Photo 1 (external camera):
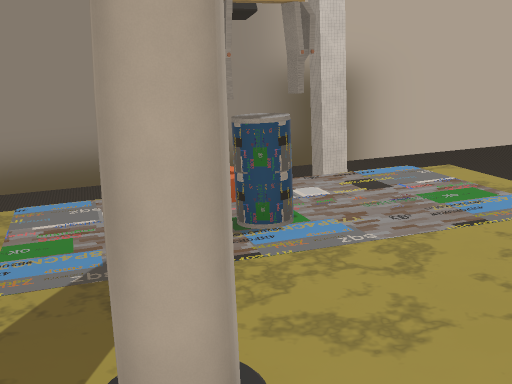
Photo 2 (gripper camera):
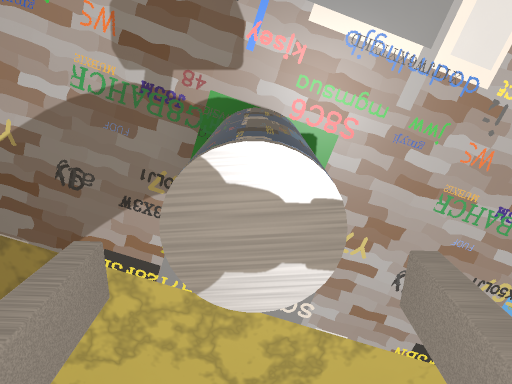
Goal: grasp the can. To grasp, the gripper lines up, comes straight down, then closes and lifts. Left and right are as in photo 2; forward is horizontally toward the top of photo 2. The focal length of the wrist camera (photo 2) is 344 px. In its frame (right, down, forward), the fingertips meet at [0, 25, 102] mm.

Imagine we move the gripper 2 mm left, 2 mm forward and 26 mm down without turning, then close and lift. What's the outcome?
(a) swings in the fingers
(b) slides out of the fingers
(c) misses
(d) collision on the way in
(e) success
e

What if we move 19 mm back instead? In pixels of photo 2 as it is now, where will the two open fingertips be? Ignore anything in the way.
[114, 323] and [396, 332]
